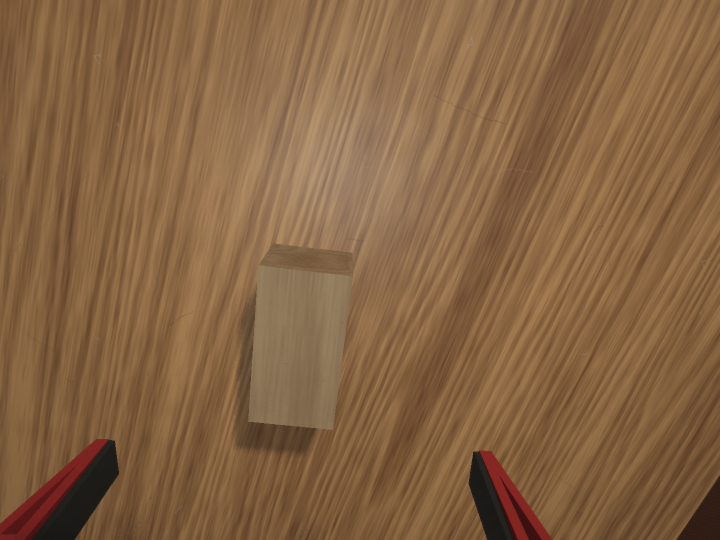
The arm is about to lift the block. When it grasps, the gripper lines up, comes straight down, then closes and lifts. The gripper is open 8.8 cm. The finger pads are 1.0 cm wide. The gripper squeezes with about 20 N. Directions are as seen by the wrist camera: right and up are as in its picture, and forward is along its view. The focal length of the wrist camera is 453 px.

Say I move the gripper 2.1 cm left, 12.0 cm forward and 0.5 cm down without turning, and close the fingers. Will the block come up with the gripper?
Yes.
